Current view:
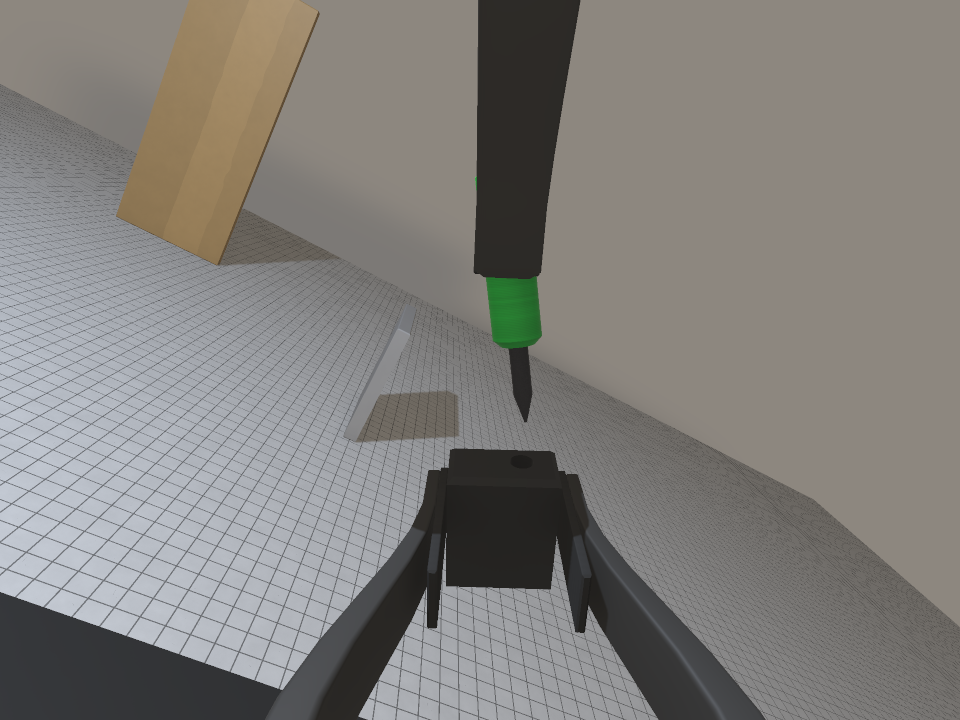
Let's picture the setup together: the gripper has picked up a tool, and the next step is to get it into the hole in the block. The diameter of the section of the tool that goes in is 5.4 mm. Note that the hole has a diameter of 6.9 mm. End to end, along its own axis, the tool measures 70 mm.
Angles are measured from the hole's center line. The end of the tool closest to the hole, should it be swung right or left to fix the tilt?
It should be swung left.

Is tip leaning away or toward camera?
toward

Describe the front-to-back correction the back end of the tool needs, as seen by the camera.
Leaning toward the camera

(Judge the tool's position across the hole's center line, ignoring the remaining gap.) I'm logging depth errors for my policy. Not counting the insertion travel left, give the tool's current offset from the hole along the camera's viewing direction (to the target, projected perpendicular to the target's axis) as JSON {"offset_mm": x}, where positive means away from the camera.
{"offset_mm": 1.2}

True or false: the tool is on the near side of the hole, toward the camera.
False

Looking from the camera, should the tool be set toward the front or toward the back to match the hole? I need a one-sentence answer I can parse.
It should be set toward the front.
